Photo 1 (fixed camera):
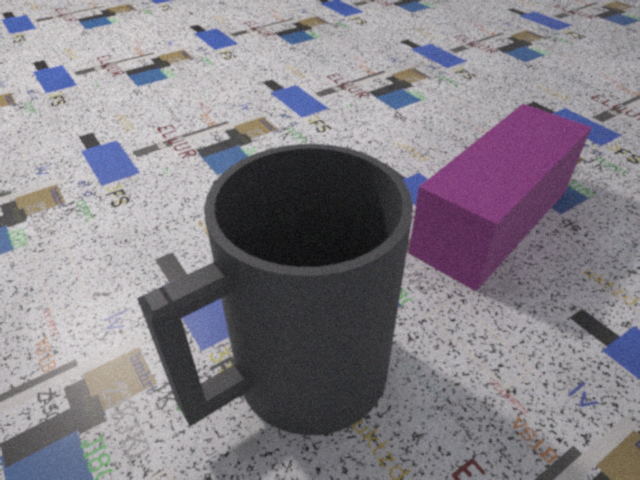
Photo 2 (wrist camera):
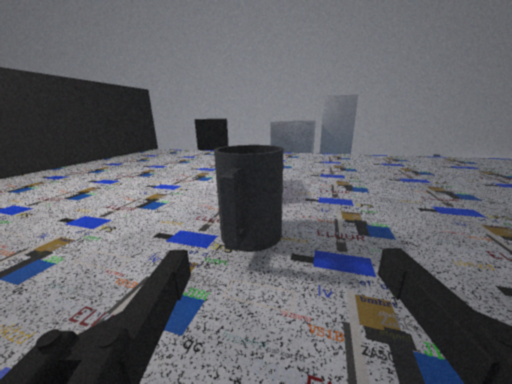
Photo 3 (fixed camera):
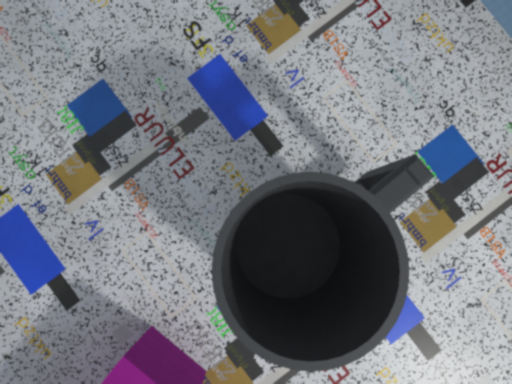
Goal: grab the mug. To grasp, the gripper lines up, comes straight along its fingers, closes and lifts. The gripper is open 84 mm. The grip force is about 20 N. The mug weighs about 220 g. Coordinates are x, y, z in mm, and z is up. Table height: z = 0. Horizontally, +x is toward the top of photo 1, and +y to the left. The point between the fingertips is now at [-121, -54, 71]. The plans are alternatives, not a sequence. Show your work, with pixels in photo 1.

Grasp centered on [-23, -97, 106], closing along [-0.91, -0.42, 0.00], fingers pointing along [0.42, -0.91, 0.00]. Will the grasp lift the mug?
Open fingertips: [164, 172] and [238, 351]
Their height above the table: 106 mm
Way in: clear.
Between the pads: nothing. They close 7 mm short of it.
Answer: No

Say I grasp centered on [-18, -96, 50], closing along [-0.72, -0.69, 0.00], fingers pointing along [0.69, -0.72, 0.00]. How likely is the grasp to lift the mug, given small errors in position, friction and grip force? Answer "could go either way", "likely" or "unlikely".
Open fingertips: [159, 282] and [289, 414]
Their height above the table: 50 mm
Way in: clear.
The fingers overlap it by 22 mm from their tips.
Width at the pads: 11 mm
Once gripped, the pads press on it head-on.
Weight: about 220 g
Center of mass: [298, 311]
The pads can hold that.
Answer: likely

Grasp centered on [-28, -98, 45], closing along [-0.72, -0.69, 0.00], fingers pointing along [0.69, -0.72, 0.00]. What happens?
Open fingertips: [162, 308] and [296, 450]
Their height above the table: 45 mm
Way in: clear.
The fingers overlap it by 17 mm from their tips.
Width at the pads: 12 mm
Once gripped, the pads press on it head-on.
Weight: about 220 g
Center of mass: [298, 311]
The pads can hold that.
Answer: It's held firmly, and lifts cleanly.
